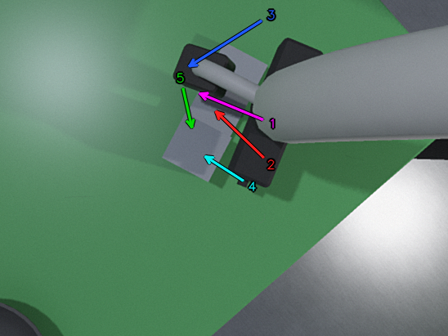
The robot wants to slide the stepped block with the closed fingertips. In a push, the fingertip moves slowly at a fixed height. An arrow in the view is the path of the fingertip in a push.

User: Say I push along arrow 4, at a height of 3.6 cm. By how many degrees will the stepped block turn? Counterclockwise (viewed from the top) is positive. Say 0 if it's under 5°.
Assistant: -10
